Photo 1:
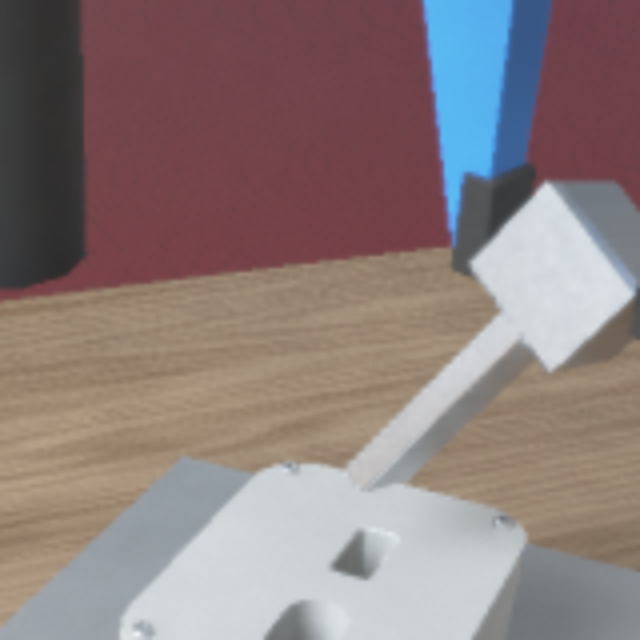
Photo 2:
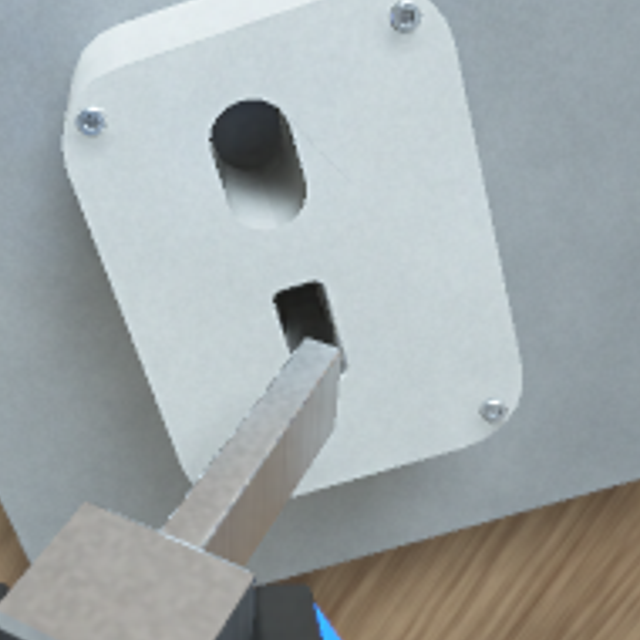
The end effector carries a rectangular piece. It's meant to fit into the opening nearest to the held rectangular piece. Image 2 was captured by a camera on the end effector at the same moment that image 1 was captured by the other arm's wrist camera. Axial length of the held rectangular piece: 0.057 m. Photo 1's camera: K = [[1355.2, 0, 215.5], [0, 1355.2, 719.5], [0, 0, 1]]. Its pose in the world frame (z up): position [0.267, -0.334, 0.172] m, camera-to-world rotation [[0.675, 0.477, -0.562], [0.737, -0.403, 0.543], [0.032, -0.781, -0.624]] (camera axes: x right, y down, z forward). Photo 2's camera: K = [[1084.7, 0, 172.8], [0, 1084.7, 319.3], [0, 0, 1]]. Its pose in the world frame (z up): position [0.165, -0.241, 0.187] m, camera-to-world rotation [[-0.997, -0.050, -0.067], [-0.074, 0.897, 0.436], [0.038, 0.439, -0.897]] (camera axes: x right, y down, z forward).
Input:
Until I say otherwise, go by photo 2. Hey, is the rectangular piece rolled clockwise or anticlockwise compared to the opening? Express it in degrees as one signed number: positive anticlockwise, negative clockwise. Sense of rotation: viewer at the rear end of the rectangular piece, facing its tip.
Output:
-19.7
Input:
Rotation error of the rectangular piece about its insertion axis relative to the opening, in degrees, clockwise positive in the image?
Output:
+19.7
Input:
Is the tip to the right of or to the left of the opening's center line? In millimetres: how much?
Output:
Left, 1 mm
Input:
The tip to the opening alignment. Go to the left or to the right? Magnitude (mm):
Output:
Right, 1 mm
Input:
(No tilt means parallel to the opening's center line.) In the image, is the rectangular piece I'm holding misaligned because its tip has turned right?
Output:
Yes
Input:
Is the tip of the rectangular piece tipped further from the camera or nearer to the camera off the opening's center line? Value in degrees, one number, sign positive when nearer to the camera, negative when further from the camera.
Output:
+0.7
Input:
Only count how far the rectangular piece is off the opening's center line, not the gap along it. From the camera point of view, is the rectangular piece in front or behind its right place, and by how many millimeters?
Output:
In front, 2 mm
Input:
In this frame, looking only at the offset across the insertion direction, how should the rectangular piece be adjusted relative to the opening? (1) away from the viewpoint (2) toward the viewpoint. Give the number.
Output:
1
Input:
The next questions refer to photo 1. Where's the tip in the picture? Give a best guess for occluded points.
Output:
(374, 476)
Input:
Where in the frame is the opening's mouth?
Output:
(365, 552)
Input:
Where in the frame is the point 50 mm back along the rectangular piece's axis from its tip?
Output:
(591, 266)
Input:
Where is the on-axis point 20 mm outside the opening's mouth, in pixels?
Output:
(377, 450)
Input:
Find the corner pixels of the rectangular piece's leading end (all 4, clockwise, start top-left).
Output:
(345, 472), (389, 461), (402, 480), (359, 492)
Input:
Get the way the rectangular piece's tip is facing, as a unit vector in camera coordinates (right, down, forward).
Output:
[-0.55, 0.49, 0.68]
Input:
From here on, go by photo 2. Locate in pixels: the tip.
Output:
(321, 382)
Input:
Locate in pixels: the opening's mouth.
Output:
(310, 336)
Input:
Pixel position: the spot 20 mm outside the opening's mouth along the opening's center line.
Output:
(333, 405)
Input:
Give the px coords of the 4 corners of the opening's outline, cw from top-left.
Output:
(271, 295), (320, 280), (348, 375), (300, 389)
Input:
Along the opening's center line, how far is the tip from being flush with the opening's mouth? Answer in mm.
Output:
16 mm
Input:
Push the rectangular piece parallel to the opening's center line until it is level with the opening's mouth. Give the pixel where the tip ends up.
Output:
(304, 328)
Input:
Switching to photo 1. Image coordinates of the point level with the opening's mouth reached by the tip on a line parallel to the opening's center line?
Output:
(365, 557)
